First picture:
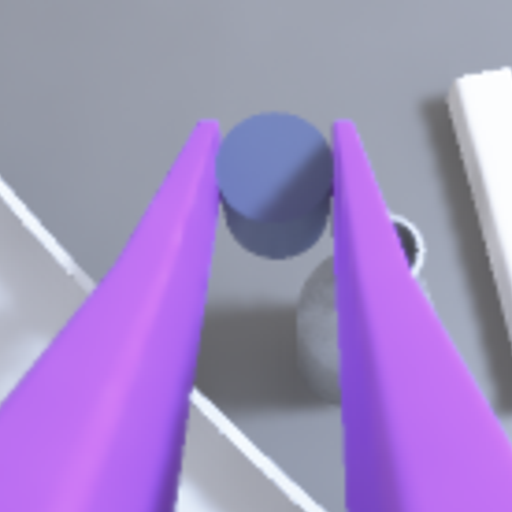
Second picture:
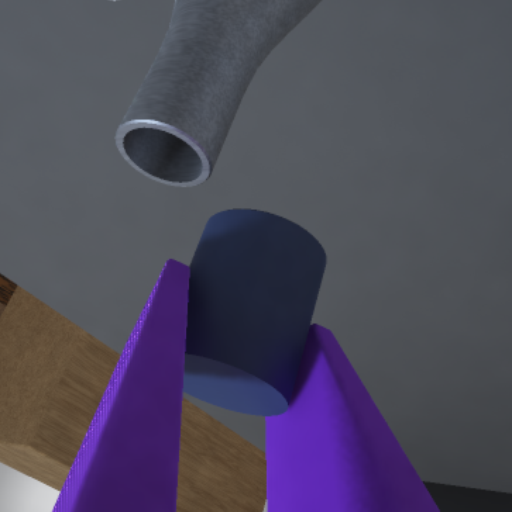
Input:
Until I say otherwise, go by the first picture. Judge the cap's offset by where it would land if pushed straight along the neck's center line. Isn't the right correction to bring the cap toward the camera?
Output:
Yes
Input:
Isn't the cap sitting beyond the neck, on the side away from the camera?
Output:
Yes
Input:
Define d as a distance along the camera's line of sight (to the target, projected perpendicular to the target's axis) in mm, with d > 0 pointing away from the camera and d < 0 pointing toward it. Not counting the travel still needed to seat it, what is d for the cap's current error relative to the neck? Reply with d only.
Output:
4.0
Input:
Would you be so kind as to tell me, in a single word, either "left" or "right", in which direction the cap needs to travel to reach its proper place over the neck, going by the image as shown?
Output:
right
